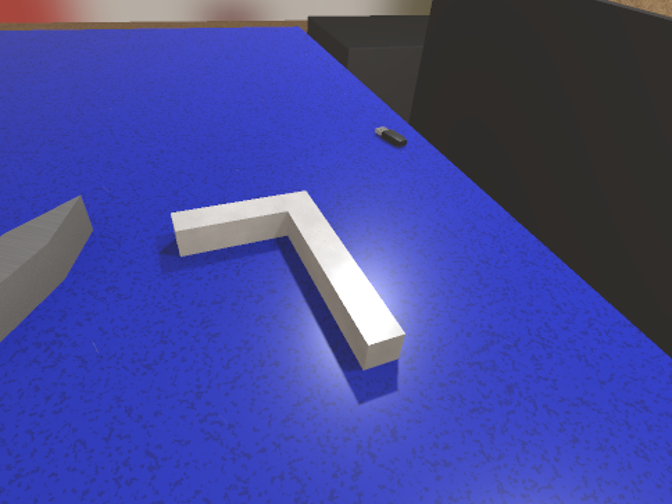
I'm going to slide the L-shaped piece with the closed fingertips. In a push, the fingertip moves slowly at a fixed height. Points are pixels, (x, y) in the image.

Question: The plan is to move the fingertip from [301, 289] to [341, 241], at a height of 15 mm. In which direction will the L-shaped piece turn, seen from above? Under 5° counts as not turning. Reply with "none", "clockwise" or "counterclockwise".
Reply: counterclockwise
